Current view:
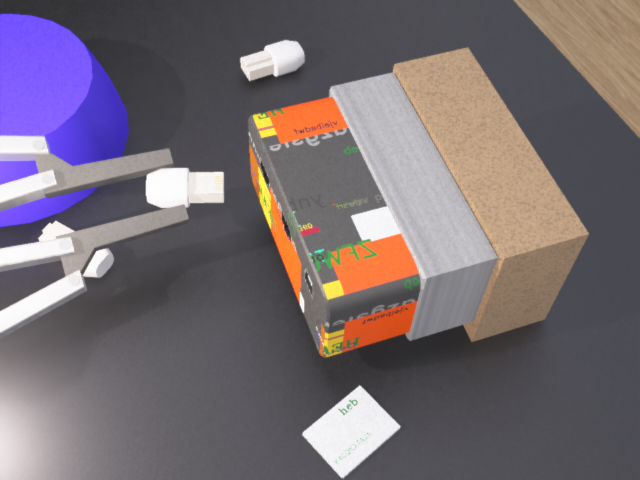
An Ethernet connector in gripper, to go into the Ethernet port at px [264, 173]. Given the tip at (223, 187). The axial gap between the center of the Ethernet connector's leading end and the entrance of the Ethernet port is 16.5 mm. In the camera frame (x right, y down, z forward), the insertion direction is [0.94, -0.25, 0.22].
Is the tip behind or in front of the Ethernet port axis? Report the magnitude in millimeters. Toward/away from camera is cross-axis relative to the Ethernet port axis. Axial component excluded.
Unclear from this view: probably between 8.0 mm behind and 18.0 mm behind. A closer look or another angle would help.
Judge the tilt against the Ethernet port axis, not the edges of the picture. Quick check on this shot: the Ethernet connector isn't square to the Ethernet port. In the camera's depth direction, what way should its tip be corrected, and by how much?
Away from the camera, 9°
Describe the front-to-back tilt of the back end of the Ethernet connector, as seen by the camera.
Leaning away from the camera
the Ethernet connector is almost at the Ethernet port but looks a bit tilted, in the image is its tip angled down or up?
its tip is angled down.
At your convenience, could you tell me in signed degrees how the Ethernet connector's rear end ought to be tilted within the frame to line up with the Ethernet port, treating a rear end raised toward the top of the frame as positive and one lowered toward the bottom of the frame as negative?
-13°
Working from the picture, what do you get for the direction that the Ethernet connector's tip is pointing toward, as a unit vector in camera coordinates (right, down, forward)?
[1.00, -0.02, 0.09]
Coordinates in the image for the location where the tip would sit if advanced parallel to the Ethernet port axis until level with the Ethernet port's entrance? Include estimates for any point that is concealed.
(260, 178)
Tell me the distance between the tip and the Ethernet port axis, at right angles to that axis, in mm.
14.4
